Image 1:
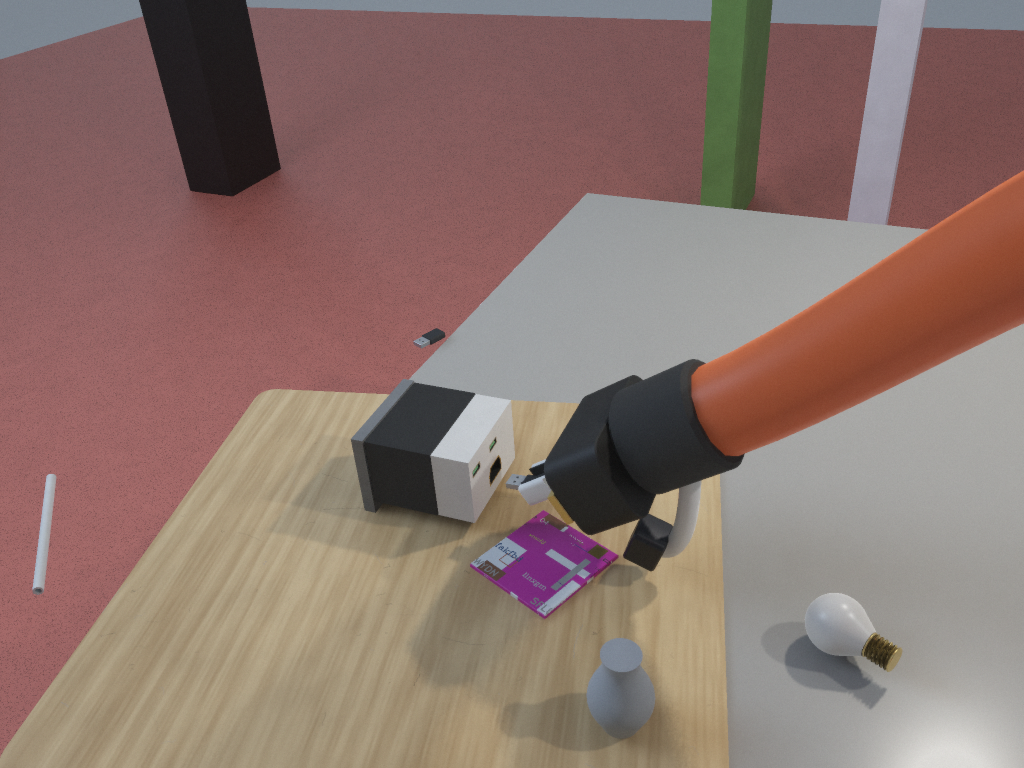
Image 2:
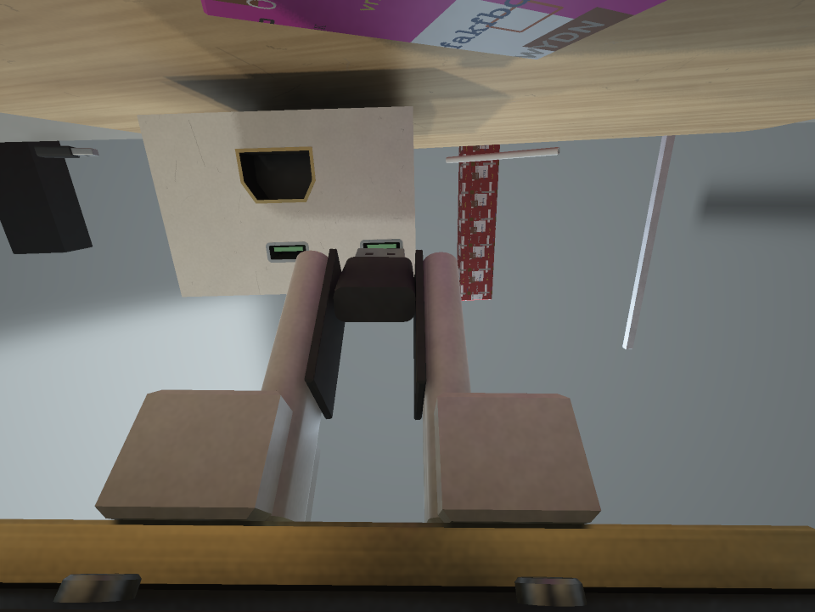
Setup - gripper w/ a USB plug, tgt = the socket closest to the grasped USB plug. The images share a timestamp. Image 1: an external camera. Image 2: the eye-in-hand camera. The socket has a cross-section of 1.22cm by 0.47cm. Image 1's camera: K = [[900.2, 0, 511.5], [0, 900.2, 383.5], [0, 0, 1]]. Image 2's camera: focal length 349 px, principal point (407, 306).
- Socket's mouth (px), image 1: (476, 469)
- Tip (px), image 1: (509, 480)
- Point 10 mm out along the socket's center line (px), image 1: (489, 472)
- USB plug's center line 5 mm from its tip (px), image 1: (515, 481)
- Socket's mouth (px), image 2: (381, 249)
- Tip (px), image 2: (381, 256)
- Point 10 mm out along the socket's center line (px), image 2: (379, 255)
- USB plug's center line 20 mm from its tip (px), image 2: (377, 283)
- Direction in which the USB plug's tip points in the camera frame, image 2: [-0.03, -0.40, 0.91]
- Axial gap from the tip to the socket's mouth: 26.2 mm
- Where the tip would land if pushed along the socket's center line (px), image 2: (386, 241)
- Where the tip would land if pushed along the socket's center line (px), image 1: (475, 473)

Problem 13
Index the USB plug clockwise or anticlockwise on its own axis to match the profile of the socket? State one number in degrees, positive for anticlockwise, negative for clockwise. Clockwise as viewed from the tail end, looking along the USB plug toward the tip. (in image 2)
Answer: +2

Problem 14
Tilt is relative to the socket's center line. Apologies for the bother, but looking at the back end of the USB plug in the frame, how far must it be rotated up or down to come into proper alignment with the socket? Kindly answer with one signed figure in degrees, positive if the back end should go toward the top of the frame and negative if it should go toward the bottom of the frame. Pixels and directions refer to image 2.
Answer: +5°

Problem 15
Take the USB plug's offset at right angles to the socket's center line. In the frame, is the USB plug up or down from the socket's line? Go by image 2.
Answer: It's up from the line in the frame.

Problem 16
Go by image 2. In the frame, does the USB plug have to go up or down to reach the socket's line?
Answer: It has to go down in the frame.

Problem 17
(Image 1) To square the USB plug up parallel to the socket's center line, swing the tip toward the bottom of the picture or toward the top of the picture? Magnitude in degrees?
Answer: 3 deg up

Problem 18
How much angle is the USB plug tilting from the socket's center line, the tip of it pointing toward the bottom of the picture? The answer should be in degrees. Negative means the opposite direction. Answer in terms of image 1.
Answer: +3
